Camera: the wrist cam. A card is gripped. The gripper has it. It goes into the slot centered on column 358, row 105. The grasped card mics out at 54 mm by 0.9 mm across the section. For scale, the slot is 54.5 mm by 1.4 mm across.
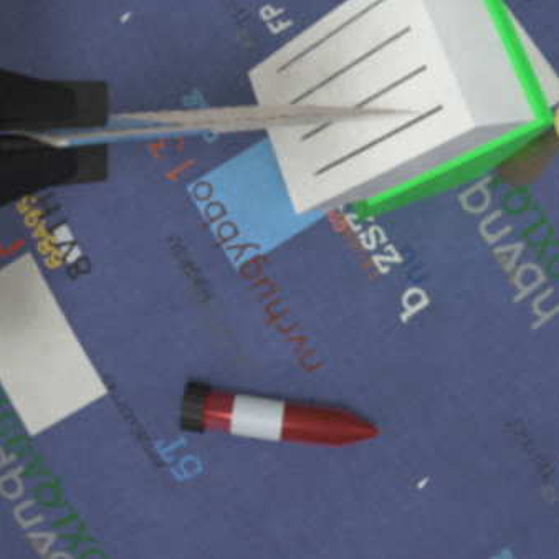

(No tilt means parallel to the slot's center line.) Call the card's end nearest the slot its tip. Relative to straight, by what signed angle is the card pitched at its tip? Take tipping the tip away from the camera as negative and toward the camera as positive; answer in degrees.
+10°

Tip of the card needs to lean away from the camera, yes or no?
Yes

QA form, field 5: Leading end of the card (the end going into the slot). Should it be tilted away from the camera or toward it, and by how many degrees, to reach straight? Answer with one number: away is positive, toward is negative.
10°

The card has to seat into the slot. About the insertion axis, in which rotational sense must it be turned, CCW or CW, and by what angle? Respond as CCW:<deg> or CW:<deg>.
CCW:26

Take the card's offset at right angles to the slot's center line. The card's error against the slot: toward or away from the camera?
Toward

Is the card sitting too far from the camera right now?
No
